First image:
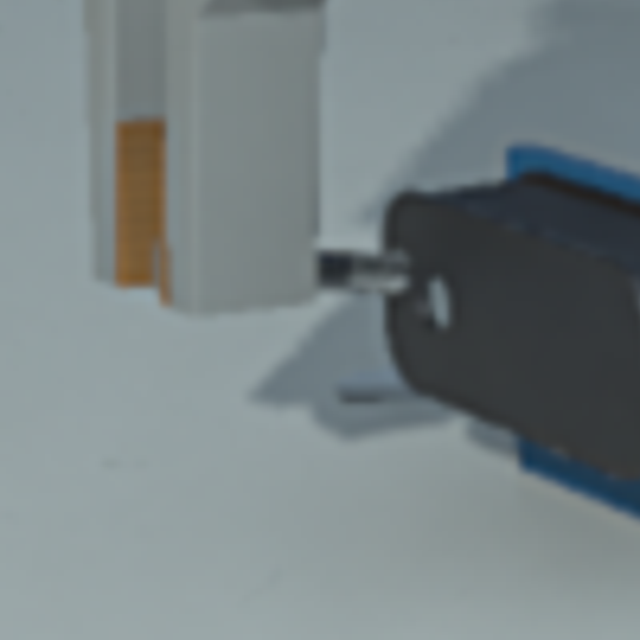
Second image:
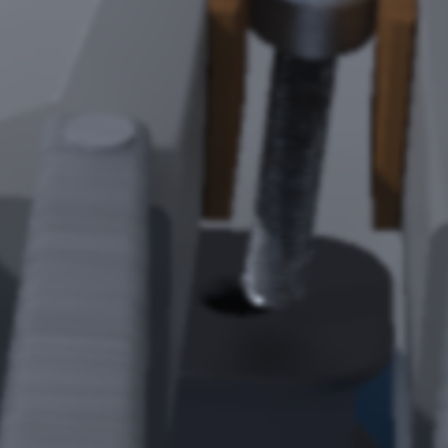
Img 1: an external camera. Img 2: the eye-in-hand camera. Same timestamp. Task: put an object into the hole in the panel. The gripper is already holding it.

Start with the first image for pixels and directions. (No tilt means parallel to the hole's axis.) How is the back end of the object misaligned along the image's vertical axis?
Tilted up
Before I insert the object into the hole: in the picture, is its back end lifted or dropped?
Lifted
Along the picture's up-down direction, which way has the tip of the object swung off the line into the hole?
Downward
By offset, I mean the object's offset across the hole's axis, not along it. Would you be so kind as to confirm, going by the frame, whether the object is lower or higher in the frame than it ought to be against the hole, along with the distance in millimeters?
Higher, 5 mm
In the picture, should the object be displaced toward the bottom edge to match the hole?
Yes
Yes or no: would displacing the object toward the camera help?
Yes
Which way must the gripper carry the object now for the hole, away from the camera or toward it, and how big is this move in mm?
Toward the camera, 2 mm.
